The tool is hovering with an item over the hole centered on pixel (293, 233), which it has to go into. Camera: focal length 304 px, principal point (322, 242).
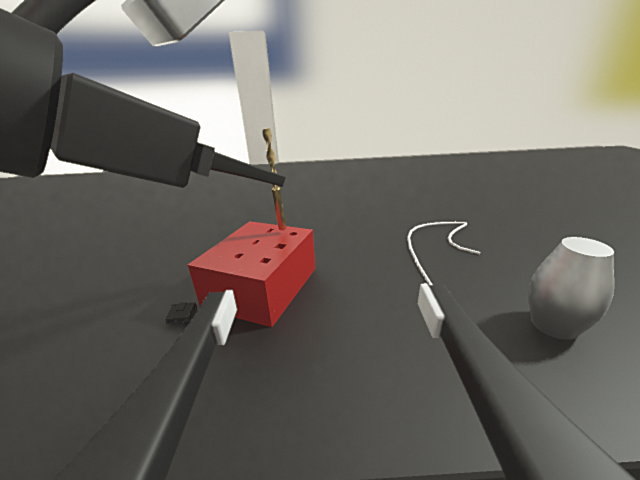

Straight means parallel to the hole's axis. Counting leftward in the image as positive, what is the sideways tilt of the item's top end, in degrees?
2°
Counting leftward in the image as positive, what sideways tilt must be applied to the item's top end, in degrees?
-2°
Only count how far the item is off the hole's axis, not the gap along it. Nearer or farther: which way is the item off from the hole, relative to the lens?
Farther
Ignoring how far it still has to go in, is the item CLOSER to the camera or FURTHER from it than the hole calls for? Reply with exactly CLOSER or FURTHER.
FURTHER
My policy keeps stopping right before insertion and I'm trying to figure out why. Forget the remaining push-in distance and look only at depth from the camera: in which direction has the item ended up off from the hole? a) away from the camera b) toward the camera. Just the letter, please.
a
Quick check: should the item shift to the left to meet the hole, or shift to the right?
It should shift to the right.
